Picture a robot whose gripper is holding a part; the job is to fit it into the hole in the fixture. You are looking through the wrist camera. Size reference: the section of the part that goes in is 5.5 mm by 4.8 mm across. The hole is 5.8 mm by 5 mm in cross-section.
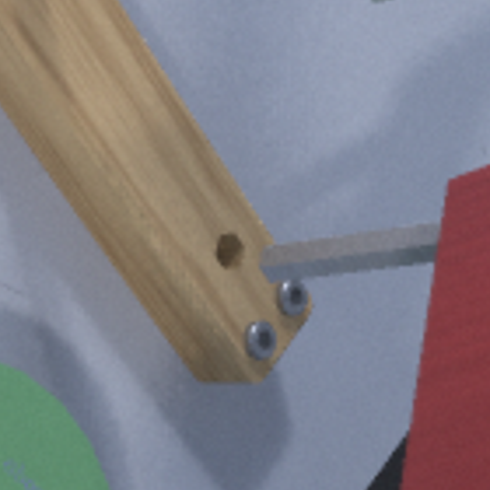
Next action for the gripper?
Tilt the part's tail end 3° down in the image, pivoting on its tip. Move the part 1.9 mm up in the image and 2.8 mm away from the camera. Then slide it straight in.
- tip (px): (271, 263)
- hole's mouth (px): (230, 251)
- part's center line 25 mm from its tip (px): (414, 243)
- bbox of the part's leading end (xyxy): [257, 243, 285, 282]
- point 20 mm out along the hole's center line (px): (336, 243)
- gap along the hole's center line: 10.7 mm
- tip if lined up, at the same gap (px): (285, 247)
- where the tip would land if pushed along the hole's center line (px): (216, 267)
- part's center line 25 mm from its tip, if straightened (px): (417, 253)
